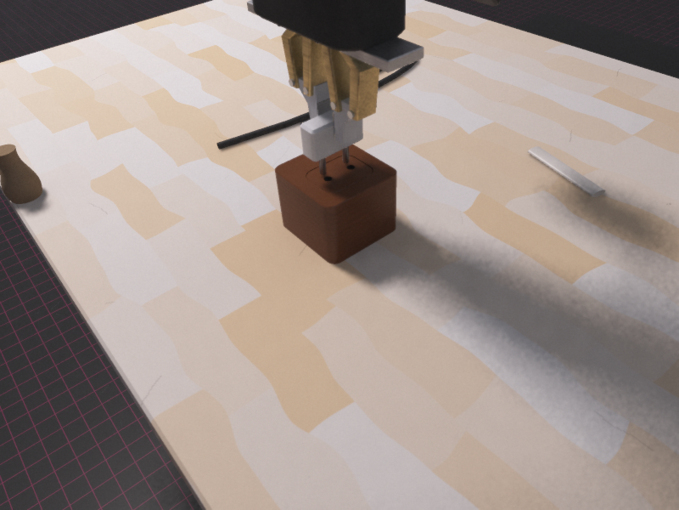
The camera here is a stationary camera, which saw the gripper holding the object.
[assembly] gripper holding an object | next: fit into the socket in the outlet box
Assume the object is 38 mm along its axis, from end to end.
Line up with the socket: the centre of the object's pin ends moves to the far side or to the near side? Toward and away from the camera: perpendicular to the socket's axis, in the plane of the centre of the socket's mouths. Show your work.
Bottom at [334, 167], socket at [339, 173]
Gap along the axis ≈ 1.9 mm
Pushed straight in, it lands at [334, 170]
Its miss has a component of 3.1 px to the far side
Scale that way ≈ 0.86 px/mm
Offset = 3.1 / 0.86 = 3.6 mm
So: Near side

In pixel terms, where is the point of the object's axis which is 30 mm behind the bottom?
[332, 127]

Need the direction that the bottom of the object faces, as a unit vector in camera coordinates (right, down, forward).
[0.05, 0.73, 0.68]
